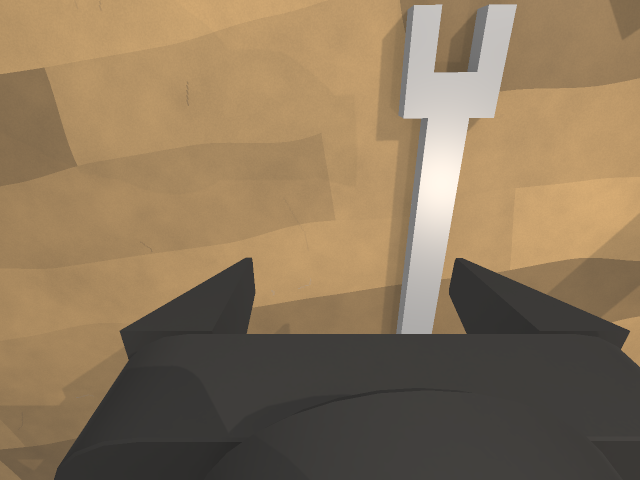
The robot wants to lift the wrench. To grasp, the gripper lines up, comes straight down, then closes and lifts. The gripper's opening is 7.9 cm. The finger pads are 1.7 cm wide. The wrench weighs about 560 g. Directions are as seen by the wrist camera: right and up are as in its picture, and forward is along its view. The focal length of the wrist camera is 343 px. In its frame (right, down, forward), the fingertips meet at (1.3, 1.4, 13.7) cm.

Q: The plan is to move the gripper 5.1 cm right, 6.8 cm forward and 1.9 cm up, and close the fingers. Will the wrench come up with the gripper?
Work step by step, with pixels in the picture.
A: Open fingertips: (362, 231) and (494, 232)
Their height above the table: 0.9 cm
Way in: clear.
The fingers overlap it by 0.4 cm from their tips.
Width at the pads: 2.0 cm
Once gripped, the pads press on it head-on.
Weight: about 560 g
Center of mass: (428, 231), 0.1 cm horizontally from the middle of where it's gripped
The pads can hold that.
Answer: Yes.
